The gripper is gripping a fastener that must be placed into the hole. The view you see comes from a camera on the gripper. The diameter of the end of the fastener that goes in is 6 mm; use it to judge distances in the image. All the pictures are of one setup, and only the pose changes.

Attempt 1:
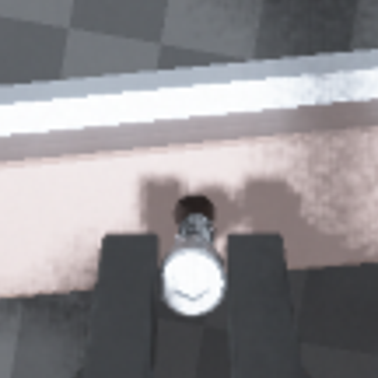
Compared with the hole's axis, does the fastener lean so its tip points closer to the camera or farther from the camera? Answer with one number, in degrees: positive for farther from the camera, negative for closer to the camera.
3
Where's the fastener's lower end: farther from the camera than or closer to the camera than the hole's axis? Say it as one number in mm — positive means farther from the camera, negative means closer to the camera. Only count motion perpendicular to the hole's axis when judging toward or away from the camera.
-2
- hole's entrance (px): (194, 214)
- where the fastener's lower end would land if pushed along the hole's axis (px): (196, 202)

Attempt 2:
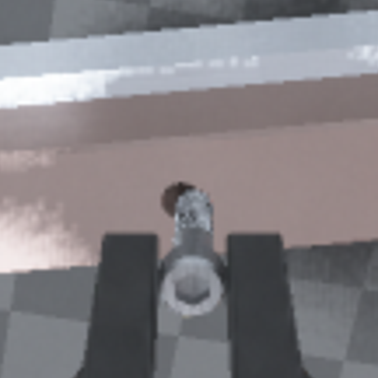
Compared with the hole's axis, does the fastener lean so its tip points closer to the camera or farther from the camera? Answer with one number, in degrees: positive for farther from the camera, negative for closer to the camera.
1
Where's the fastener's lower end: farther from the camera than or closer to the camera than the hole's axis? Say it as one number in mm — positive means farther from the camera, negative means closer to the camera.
-9
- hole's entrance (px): (181, 201)
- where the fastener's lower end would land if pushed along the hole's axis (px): (194, 153)

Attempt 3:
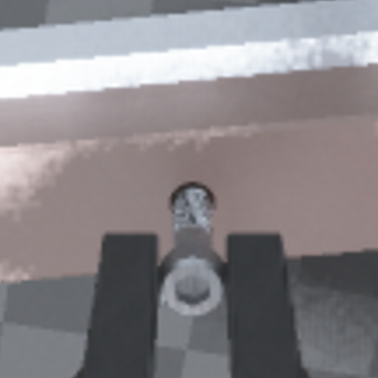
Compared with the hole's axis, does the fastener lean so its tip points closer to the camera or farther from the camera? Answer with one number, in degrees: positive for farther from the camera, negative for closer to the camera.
0
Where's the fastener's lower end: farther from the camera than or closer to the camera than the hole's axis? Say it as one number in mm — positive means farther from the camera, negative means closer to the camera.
0
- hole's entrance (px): (192, 203)
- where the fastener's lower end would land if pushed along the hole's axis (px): (192, 203)

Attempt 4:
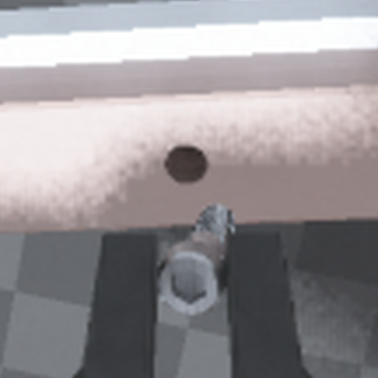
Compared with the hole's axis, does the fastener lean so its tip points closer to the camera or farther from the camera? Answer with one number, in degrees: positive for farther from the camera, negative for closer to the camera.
5
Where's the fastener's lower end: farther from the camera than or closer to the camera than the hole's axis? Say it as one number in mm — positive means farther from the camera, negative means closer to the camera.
3
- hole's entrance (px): (186, 164)
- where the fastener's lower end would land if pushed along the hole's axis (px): (220, 186)

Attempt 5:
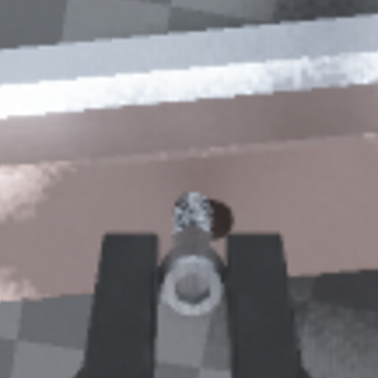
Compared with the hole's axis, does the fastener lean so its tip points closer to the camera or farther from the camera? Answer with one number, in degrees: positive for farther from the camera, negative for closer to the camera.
1
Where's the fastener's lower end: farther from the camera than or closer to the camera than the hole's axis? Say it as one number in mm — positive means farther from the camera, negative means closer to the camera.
-2
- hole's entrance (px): (210, 220)
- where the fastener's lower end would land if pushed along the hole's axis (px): (192, 207)
